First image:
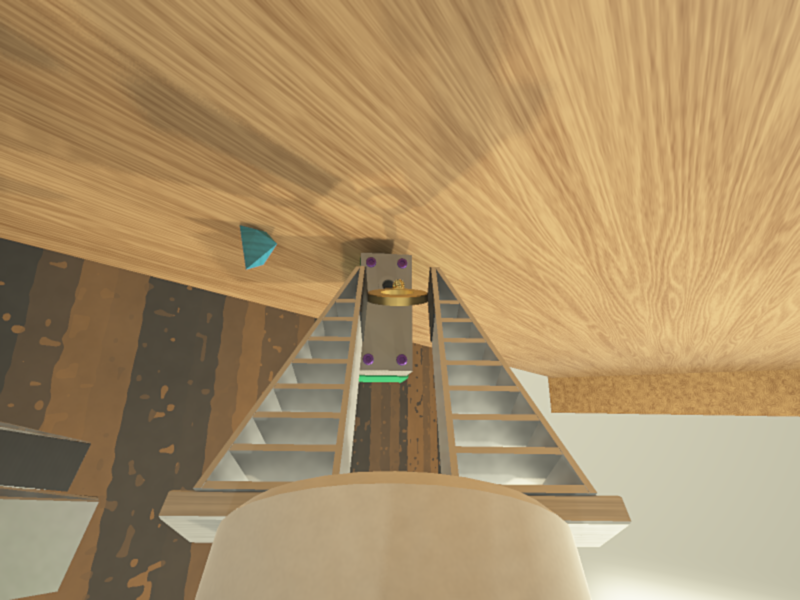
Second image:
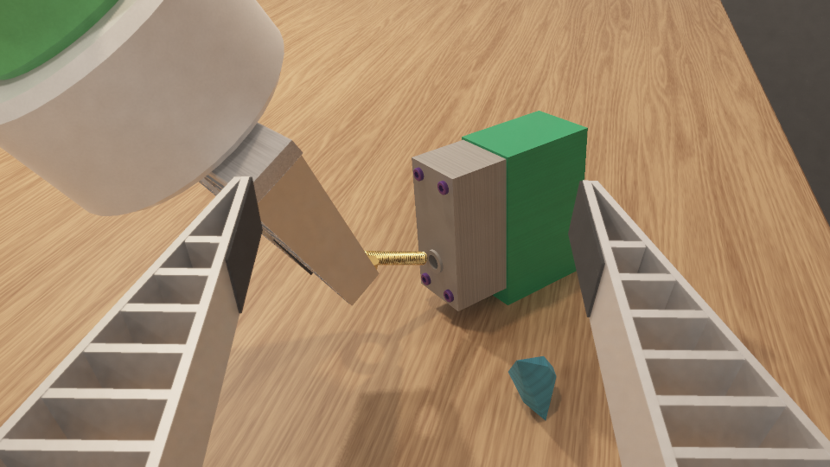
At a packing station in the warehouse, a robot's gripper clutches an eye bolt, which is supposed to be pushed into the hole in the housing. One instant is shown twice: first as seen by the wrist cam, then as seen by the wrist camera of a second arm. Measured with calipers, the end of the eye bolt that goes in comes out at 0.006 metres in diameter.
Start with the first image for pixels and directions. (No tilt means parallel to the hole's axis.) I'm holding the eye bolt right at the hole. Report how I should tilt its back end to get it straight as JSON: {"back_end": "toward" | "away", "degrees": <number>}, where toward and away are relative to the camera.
{"back_end": "away", "degrees": 25}
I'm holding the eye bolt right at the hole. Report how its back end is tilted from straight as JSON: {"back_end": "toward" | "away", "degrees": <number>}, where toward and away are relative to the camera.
{"back_end": "toward", "degrees": 25}
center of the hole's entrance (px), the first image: (388, 285)
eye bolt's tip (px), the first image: (398, 284)
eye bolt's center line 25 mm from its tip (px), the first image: (398, 291)
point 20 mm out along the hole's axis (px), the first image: (390, 272)
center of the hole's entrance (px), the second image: (433, 262)
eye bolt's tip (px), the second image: (423, 258)
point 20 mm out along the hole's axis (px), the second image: (394, 279)
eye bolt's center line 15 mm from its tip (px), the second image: (397, 258)
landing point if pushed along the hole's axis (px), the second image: (425, 257)
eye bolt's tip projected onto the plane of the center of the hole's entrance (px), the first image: (398, 285)
